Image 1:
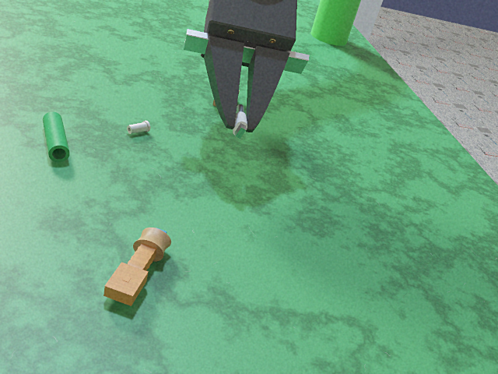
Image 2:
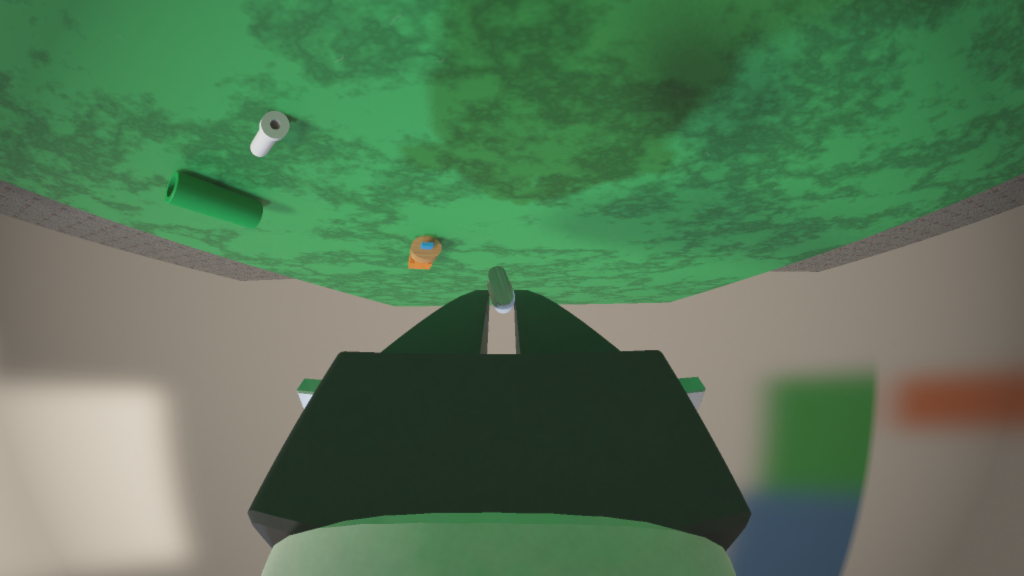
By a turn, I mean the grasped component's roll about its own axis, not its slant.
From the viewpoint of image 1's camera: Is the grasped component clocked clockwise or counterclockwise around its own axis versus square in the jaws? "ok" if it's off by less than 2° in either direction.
Clockwise
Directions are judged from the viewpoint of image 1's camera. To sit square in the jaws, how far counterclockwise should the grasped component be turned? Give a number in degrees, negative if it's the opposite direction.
18
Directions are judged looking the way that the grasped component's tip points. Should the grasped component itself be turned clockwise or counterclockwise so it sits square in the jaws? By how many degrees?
18° clockwise
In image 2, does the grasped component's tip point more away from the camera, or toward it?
Away
